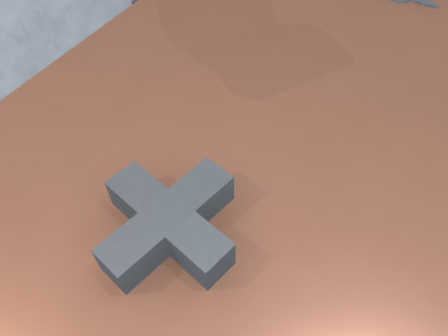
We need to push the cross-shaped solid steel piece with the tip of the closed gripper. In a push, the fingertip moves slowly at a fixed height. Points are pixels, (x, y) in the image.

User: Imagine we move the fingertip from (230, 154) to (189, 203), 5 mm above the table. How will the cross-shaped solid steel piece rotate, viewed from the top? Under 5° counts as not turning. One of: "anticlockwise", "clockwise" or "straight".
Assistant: straight
